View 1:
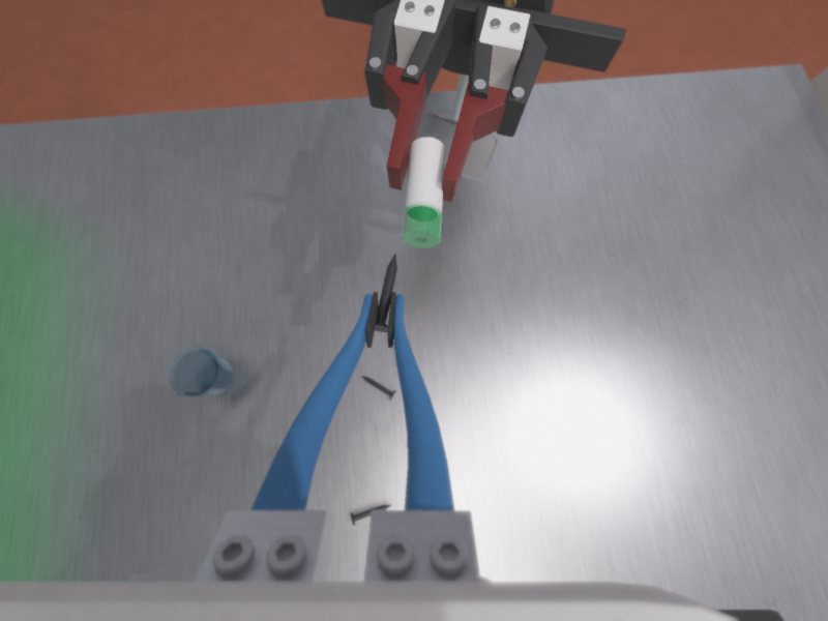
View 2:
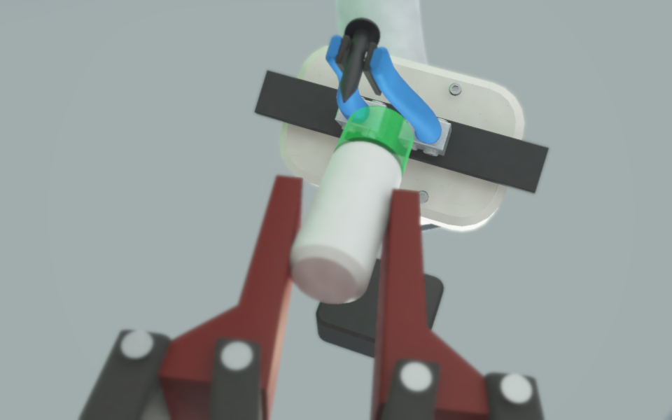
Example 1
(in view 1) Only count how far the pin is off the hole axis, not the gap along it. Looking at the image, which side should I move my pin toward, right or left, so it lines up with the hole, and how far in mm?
Right, 9.5 mm
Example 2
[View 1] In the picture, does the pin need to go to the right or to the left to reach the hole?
It needs to go to the right.
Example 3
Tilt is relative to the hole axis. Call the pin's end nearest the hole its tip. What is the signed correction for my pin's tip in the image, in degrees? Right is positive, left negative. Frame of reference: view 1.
-6°
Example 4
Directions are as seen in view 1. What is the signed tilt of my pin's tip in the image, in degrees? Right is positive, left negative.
6°
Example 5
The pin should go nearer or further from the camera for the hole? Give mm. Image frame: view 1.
Nearer, 2.4 mm.
